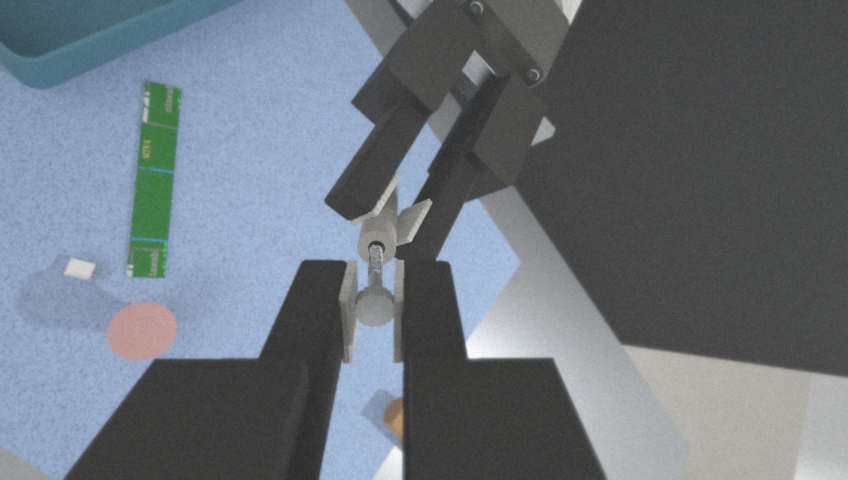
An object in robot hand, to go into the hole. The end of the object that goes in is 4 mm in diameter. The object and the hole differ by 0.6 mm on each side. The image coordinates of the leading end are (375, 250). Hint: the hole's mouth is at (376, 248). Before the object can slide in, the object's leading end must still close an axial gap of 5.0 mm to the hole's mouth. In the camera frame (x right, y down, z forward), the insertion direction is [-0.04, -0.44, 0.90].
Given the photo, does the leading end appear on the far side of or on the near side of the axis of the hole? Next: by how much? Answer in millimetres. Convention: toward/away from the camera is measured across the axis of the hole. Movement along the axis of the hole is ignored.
Near side, 2 mm
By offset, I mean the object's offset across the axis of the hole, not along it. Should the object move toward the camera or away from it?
away
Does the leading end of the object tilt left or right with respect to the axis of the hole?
Left
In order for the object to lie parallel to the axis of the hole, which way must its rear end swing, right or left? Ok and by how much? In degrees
Left, 3.4 degrees
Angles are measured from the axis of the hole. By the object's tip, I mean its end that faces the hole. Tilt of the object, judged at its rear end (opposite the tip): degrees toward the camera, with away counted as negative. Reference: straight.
-2.3°
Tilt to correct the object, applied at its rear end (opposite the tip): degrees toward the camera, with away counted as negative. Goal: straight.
2.3°
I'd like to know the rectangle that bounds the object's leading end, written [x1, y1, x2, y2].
[368, 244, 382, 256]
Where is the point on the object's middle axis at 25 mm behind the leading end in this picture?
(375, 303)
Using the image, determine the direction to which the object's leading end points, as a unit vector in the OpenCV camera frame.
[-0.09, -0.48, 0.87]
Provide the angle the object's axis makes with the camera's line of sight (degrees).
30.0 degrees
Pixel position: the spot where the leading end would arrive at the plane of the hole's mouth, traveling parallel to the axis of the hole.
(376, 242)
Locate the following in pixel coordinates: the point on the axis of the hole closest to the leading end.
(375, 256)
